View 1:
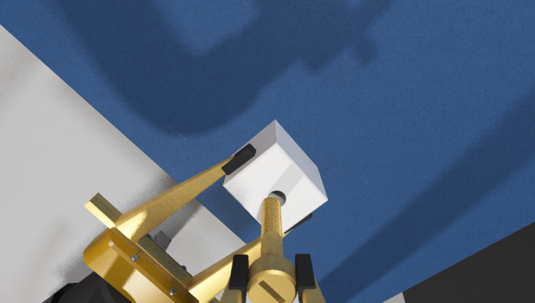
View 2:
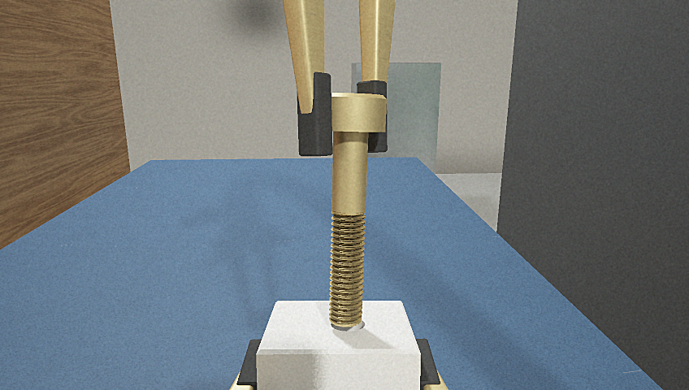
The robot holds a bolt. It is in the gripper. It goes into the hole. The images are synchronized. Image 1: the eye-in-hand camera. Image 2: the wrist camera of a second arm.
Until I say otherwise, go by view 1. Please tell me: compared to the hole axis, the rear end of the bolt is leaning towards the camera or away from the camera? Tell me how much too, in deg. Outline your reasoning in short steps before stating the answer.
If it were straight, the bolt would be seen about 28° from end-on
It's seen about 30° from end-on
Its rear end leans 30 - 28 = 2° away from the camera, so its tip points towards the camera
Answer: Away, 2 deg

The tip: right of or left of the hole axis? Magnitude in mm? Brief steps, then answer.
Tip at [271, 203], hole at [276, 199]
Gap along the axis ≈ 2.5 mm
Pushed straight in, it lands at [271, 201]
Its miss has a component of 5.5 px left
Scale that way ≈ 1.85 px/mm
Offset = 5.5 / 1.85 = 3.0 mm
Answer: Left, 3.0 mm

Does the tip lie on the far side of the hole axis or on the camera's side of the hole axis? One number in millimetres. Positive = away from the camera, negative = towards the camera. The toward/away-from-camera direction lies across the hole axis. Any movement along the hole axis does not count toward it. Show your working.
View 1: tip at [271, 203], hole at [276, 199]
View 2: tip at [345, 320], hole at [347, 324]
Let g be the gap along the axis, d the offset away from view 1's camera, and s the offset to the right in view 1
s ≈ -3.0 mm
In view 1 it looks 2.4 mm out along the axis: 0.46 g + 0.89 d + 0.01 s = 2.4
In view 2 it looks 1.0 mm out along the axis: 0.92 g - 0.24 d + 0.31 s = 1.0
Solving: g = 2.5 mm, d = 1.5 mm
Answer: 1.5
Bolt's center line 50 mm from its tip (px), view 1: [271, 265]
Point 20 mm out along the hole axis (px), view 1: [277, 218]
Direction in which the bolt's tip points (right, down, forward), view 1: [0.01, -0.36, 0.93]
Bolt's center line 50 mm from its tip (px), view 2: [350, 149]
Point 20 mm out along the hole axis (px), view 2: [347, 259]
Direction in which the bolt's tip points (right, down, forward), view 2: [-0.03, 0.99, 0.15]
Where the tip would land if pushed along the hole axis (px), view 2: [345, 328]
